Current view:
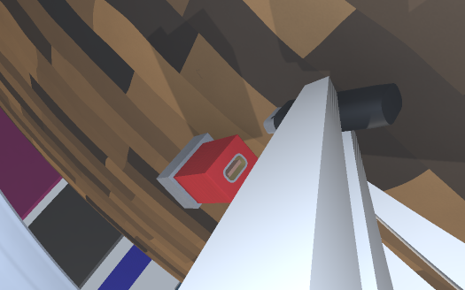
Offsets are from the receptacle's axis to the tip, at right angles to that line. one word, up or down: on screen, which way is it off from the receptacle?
up

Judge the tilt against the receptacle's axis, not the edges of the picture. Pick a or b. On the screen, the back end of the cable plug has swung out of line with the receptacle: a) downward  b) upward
a

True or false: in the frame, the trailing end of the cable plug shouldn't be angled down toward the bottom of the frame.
True

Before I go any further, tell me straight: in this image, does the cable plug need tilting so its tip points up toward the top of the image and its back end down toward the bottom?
No

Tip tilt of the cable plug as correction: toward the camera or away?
As correction, the tip should be tilted 8° away from the camera.

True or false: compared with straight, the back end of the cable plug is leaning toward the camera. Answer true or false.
false

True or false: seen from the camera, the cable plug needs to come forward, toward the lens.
False

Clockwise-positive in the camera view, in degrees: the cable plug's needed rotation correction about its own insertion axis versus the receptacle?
-6°
